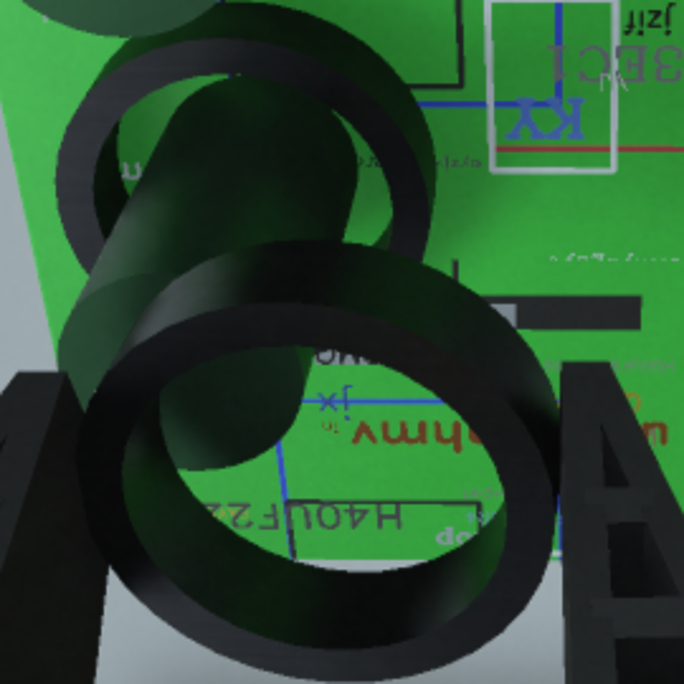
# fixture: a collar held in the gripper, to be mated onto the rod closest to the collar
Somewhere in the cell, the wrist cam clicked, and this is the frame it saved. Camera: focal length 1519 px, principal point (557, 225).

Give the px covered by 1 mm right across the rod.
13.8
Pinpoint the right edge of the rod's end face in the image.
(300, 407)
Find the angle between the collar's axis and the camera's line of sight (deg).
39°
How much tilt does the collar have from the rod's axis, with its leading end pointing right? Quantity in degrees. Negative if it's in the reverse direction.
4
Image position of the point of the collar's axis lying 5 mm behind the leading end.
(323, 477)
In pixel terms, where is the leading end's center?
(338, 433)
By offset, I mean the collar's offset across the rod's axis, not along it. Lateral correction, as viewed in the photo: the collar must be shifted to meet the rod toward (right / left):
Left
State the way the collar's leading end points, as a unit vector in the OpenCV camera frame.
[0.08, -0.49, 0.87]
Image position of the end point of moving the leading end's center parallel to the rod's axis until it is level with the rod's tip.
(346, 397)
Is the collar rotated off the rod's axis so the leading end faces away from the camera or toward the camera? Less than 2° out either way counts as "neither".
neither
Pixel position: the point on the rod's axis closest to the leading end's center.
(167, 411)
